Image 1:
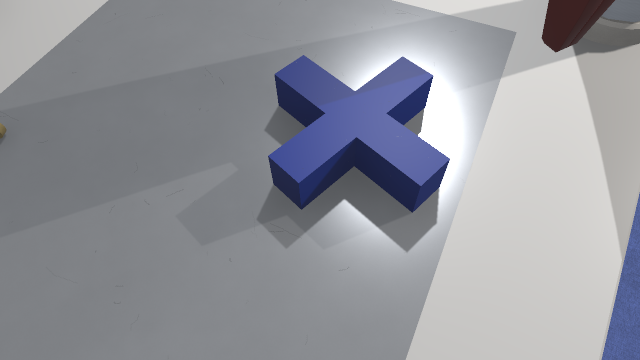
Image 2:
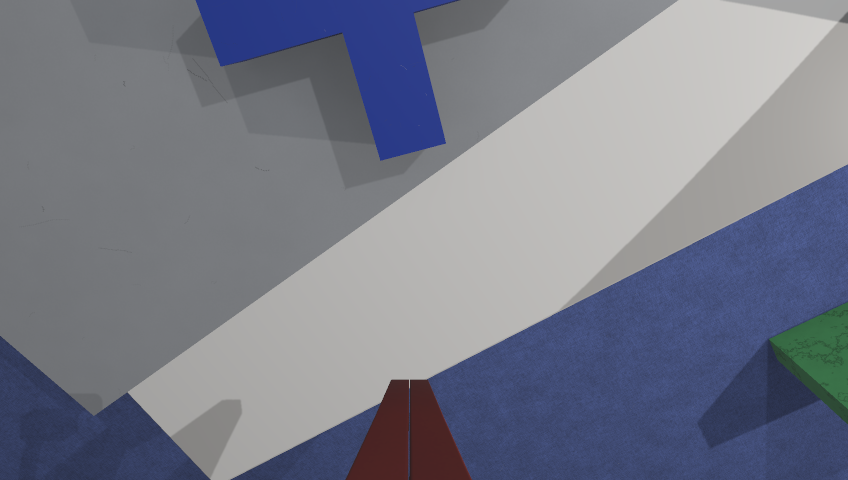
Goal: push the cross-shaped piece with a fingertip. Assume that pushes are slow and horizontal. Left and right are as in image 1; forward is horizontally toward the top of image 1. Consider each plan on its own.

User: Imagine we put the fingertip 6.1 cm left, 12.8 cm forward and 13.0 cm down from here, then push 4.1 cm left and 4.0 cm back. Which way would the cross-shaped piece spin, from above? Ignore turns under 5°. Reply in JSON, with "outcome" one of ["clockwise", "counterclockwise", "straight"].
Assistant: {"outcome": "counterclockwise"}

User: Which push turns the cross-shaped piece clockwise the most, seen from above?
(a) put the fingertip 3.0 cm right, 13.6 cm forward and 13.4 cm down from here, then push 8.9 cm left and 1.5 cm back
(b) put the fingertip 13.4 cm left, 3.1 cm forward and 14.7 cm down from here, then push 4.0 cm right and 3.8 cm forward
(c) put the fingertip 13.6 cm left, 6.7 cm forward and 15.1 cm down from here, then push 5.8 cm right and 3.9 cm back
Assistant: (b)

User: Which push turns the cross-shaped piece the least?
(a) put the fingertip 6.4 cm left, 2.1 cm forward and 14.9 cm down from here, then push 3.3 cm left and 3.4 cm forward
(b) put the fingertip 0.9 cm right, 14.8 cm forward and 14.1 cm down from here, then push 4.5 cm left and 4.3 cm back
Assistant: (b)

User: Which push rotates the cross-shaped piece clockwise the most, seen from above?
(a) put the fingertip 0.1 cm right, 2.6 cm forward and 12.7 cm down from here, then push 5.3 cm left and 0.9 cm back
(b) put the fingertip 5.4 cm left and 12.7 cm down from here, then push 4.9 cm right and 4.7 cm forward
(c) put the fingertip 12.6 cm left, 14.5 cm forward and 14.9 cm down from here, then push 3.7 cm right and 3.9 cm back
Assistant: (a)

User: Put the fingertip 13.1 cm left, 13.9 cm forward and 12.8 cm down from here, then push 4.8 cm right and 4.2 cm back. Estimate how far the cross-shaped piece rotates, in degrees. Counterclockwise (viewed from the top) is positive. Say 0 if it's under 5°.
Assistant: 0

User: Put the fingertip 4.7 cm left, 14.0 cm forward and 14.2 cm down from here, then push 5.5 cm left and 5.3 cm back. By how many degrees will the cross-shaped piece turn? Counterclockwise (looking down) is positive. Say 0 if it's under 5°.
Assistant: 33

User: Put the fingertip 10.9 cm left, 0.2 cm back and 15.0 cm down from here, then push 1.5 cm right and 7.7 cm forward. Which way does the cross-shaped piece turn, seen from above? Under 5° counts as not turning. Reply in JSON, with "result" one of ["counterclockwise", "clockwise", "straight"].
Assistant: {"result": "clockwise"}
